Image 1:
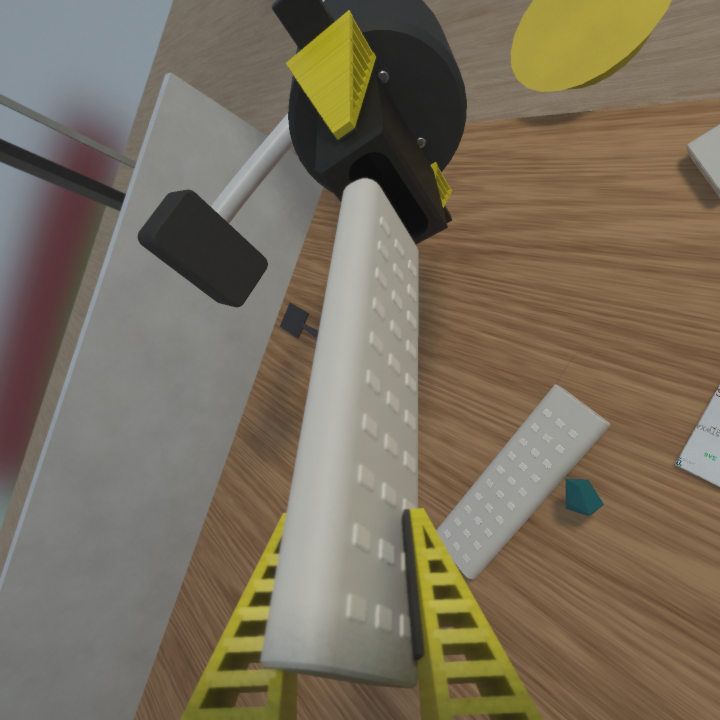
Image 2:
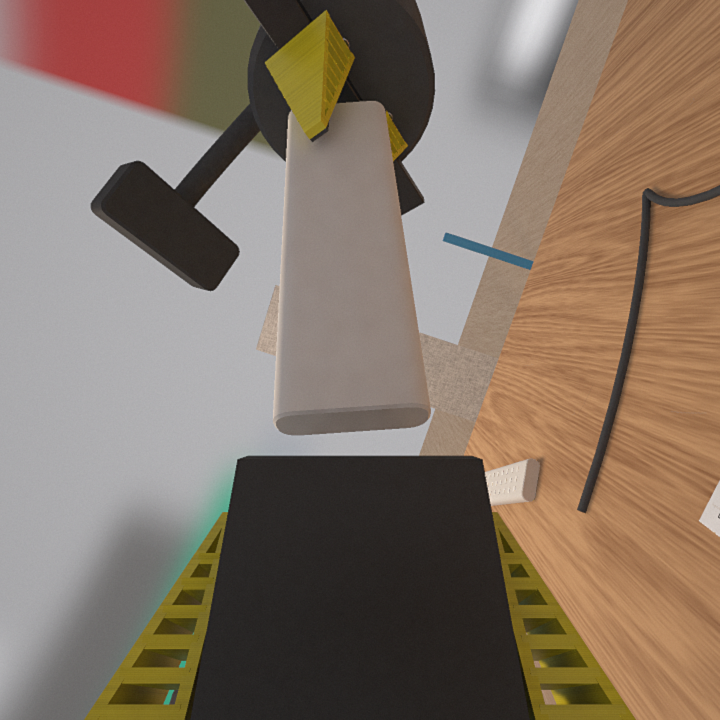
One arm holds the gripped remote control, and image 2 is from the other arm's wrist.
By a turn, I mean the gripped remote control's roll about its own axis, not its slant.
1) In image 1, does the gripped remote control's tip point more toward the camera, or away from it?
away
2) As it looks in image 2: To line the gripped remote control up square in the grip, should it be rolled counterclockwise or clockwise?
counterclockwise
